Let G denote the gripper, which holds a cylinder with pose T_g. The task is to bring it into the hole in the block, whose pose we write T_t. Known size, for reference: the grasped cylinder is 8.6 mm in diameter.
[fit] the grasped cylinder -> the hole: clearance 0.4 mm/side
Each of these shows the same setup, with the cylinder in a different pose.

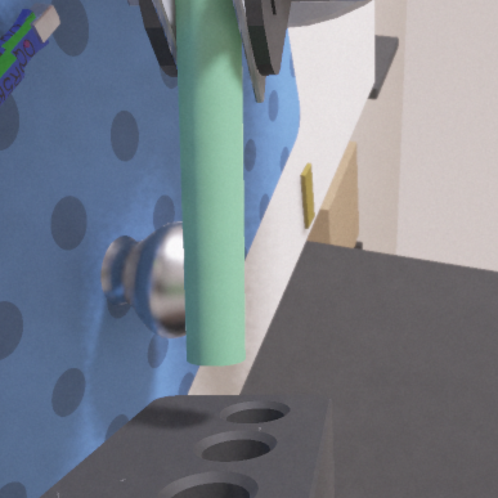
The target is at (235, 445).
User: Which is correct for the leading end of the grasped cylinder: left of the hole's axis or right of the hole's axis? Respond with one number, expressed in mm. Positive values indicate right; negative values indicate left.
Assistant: -2.0
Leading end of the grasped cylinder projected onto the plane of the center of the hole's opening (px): (220, 424)
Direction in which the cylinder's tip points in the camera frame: [-0.03, 0.98, 0.20]

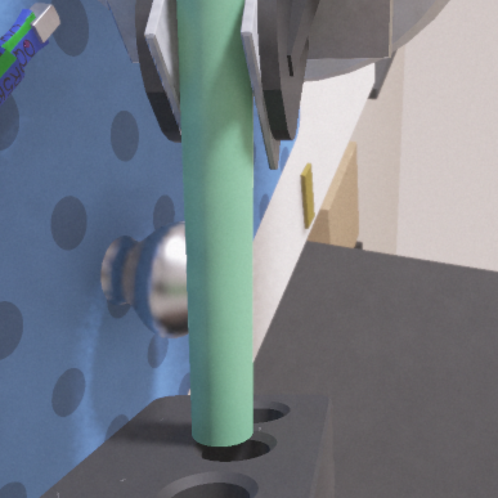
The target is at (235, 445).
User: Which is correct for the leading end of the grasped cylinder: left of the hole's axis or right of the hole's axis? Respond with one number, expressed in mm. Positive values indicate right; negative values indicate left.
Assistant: -1.7
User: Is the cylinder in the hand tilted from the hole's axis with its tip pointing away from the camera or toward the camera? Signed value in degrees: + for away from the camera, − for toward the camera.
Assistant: 7
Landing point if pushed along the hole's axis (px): (223, 436)
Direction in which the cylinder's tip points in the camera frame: [-0.06, 0.95, 0.31]

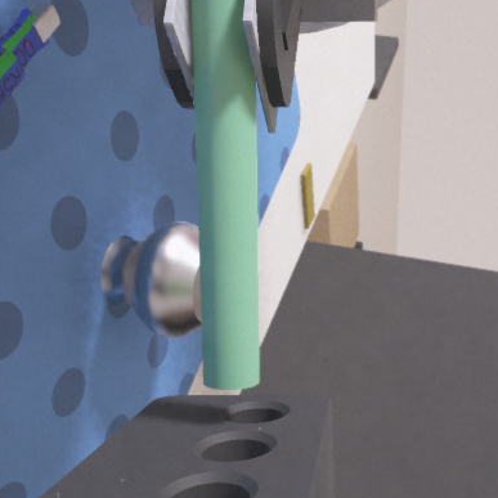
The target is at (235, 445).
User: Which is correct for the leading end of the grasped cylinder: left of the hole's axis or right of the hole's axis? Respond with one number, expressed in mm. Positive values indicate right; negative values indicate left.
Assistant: -0.1
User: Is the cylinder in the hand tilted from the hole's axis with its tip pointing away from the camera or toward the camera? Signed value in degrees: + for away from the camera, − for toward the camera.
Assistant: 1
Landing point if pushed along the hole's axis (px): (233, 418)
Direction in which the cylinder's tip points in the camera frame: [-0.02, 0.98, 0.20]
